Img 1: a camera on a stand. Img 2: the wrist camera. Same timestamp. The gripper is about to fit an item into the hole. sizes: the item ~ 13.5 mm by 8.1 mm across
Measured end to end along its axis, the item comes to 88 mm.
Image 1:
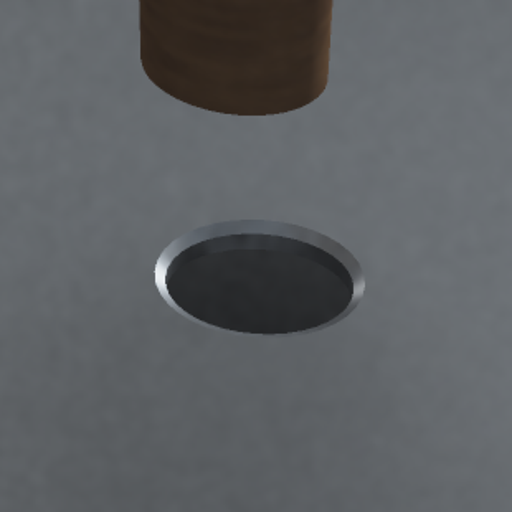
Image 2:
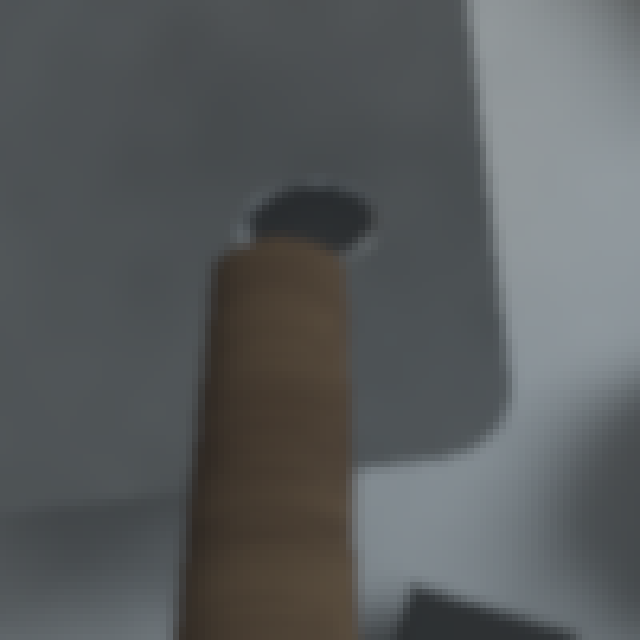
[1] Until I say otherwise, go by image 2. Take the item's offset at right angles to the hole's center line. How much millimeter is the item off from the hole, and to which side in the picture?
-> 3.3 mm to the left

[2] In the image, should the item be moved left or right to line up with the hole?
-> Right

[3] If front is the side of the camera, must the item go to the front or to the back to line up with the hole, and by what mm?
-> To the back, 3.6 mm.

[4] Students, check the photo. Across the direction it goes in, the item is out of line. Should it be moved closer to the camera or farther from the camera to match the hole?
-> Farther

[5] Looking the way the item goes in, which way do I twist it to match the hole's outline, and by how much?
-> Counterclockwise, 8°

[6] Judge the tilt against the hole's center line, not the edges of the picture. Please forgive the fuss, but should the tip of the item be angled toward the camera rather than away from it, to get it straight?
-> No

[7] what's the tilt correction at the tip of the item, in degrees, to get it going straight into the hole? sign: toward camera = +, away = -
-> -2°
